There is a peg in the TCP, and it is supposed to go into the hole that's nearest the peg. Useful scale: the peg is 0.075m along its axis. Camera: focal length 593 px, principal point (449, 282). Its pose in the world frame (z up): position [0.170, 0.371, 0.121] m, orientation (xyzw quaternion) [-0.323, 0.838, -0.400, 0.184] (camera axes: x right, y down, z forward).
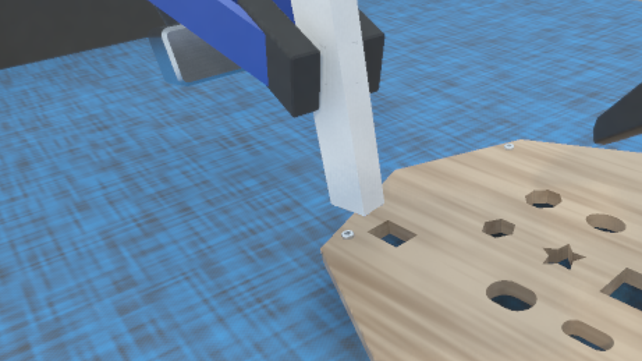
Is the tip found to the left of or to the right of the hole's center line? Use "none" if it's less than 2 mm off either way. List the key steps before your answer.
Tip at (358, 205), hole at (392, 233)
Gap along the axis ≈ 12.7 mm
Pushed straight in, it lands at (364, 241)
Its miss has a component of 28.9 px to the left
Scale that way ≈ 3.24 px/mm
Offset = 28.9 / 3.24 = 8.9 mm
So: left
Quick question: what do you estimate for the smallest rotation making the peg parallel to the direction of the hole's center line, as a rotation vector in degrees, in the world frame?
[0, -1, 0]
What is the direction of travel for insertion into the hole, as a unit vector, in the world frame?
[0.00, 0.00, -1.00]
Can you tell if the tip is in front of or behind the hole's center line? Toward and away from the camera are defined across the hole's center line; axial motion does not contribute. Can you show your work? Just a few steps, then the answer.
Tip at (358, 205), hole at (392, 233)
Gap along the axis ≈ 12.7 mm
Pushed straight in, it lands at (364, 241)
Its miss has a component of 4.5 px toward the viewer
Scale that way ≈ 1.75 px/mm
Offset = 4.5 / 1.75 = 2.6 mm
So: in front
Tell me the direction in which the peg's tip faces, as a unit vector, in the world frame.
[-0.01, 0.01, -1.00]
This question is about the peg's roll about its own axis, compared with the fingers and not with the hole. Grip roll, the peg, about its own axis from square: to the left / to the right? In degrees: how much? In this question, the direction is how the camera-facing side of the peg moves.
right, 14°
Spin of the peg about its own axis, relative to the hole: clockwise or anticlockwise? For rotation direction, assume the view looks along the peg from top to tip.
anticlockwise
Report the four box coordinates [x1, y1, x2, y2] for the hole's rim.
[366, 219, 417, 247]
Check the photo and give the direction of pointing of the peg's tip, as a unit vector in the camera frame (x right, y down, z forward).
[0.05, 0.80, 0.60]
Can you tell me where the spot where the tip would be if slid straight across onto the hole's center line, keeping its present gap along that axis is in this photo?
(387, 197)
